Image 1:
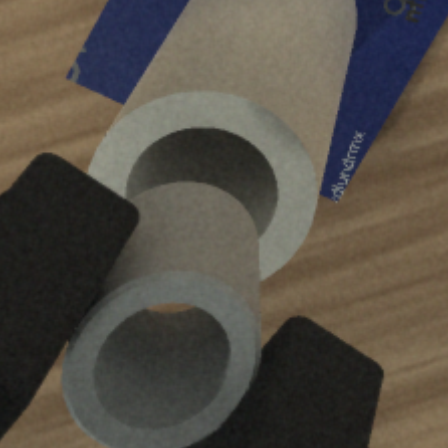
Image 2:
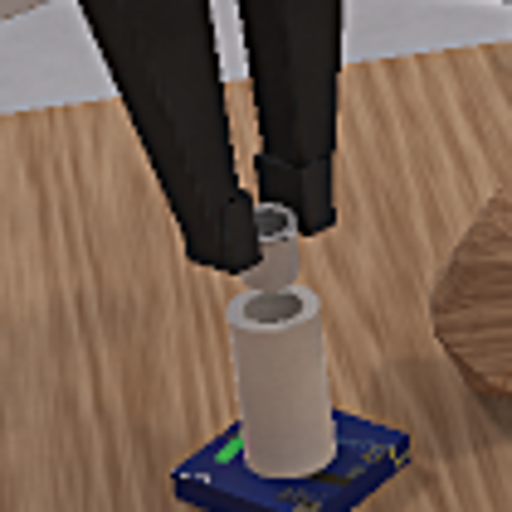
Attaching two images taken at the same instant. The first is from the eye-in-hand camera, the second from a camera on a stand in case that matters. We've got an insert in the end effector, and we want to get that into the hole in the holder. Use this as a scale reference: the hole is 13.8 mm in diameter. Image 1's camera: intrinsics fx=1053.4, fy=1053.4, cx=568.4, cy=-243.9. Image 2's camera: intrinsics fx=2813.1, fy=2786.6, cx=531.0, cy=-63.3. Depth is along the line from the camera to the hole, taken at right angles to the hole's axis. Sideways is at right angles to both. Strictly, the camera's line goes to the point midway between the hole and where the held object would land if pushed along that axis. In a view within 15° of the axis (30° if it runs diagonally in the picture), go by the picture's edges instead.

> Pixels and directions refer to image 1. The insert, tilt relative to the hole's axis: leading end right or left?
Left
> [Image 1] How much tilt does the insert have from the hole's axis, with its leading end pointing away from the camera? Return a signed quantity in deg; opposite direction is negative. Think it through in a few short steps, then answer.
If it were straight, the insert would be seen about 37° from end-on
It's seen about 27° from end-on
Its rear end leans 37 - 27 = 10° towards the camera, so its leading end points away from the camera
So: +10
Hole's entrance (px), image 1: (202, 195)
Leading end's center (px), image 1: (176, 259)
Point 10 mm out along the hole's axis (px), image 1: (173, 265)
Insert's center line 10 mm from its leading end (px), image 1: (168, 326)
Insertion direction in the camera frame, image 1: [-0.10, -0.18, 0.98]
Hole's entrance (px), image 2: (273, 307)
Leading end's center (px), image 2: (268, 272)
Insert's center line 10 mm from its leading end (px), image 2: (268, 238)
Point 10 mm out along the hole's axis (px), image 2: (268, 269)
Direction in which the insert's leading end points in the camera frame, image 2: [-0.04, 0.81, 0.58]
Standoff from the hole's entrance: 9.3 mm
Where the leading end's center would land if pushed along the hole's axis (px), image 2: (273, 307)
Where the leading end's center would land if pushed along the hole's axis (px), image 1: (203, 195)
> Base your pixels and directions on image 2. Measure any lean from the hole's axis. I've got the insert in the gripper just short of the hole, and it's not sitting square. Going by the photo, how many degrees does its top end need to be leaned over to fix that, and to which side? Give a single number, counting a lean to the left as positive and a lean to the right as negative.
4°
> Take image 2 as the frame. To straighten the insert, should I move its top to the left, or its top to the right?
Top to the left
